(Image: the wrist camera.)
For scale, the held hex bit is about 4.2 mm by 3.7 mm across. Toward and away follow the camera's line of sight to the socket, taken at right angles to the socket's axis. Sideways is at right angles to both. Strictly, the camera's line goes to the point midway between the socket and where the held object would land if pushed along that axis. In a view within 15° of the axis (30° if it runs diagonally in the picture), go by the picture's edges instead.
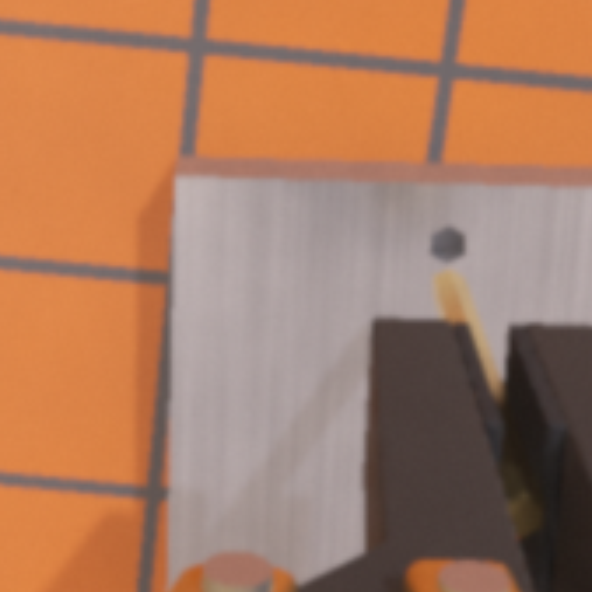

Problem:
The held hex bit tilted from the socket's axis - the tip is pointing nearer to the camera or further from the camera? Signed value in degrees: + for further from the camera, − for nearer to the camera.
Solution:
2

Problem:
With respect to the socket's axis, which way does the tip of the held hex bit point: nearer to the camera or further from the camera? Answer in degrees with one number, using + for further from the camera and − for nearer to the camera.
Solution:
2

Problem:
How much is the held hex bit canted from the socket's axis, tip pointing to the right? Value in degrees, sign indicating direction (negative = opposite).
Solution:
1

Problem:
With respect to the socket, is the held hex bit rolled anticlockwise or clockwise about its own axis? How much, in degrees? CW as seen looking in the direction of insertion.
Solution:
0°

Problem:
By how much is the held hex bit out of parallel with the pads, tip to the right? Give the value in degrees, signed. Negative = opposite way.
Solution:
0

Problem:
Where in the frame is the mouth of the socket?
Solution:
(448, 245)

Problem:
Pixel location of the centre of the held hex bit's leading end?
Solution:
(448, 284)

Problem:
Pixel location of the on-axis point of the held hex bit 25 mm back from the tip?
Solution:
(474, 368)

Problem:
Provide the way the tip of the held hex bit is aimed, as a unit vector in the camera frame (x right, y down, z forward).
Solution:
[0.04, -0.26, 0.96]

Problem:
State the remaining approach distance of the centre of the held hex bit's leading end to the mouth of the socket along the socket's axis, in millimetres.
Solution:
12.1 mm

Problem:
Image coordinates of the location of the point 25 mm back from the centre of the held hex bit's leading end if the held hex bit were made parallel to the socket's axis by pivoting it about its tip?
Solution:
(480, 374)

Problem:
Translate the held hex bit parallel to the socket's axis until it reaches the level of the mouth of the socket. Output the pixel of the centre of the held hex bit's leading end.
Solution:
(435, 248)
